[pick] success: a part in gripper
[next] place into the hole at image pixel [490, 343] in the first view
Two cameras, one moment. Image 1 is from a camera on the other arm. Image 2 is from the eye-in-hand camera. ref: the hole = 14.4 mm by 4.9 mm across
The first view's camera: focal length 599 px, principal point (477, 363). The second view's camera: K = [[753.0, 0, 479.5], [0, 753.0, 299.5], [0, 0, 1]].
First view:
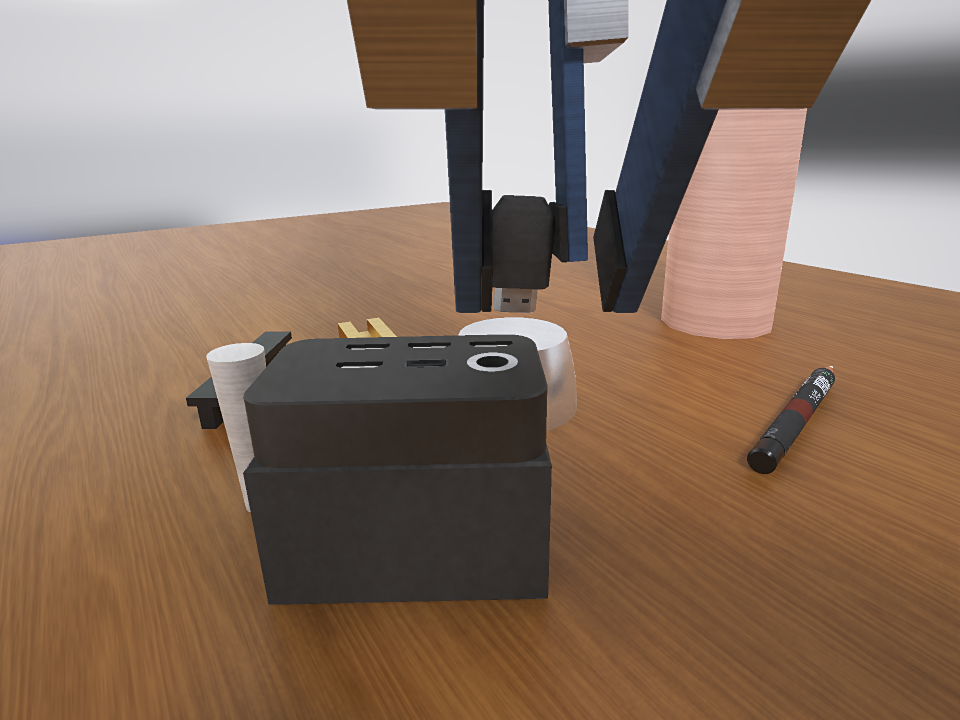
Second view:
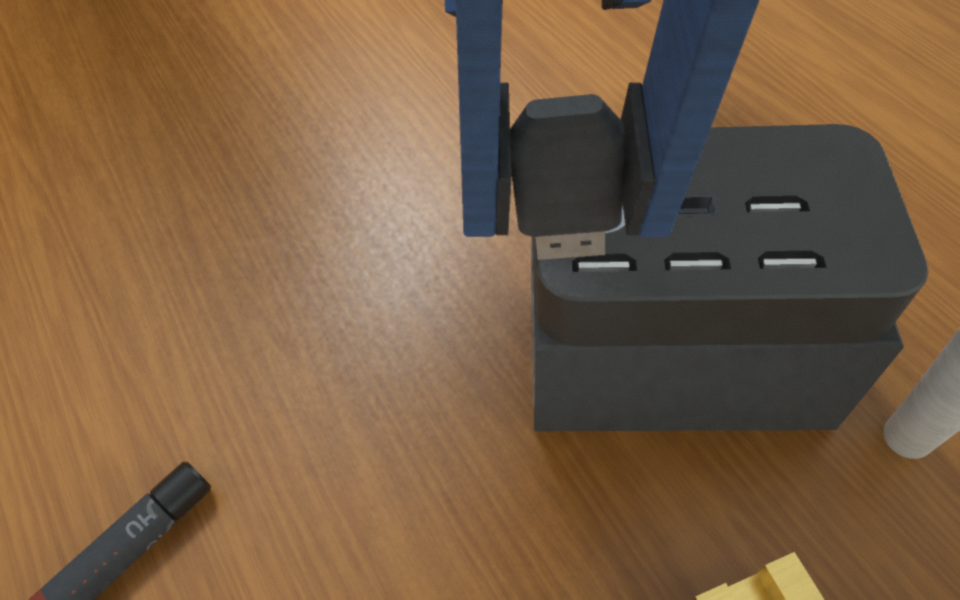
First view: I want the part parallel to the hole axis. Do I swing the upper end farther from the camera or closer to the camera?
Farther

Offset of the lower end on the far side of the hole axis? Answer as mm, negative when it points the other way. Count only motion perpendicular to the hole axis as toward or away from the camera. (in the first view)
4

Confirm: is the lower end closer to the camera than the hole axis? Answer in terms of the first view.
No

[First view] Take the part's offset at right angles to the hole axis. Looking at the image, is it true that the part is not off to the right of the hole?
No

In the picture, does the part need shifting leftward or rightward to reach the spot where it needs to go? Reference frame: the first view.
It needs shifting leftward.

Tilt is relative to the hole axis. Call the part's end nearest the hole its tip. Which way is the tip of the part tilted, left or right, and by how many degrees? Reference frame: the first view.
Left, 4.3 degrees

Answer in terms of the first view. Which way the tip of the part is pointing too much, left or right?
It points too much to the left.
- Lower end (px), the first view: (514, 310)
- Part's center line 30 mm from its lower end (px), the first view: (521, 220)
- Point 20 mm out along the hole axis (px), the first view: (490, 285)
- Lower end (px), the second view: (570, 250)
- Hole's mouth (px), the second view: (604, 262)
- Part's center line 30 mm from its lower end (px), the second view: (565, 138)
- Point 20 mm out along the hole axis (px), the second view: (612, 203)
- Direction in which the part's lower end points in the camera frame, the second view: [0.12, 0.62, 0.77]
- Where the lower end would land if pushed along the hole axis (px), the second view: (568, 278)
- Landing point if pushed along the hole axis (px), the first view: (514, 339)
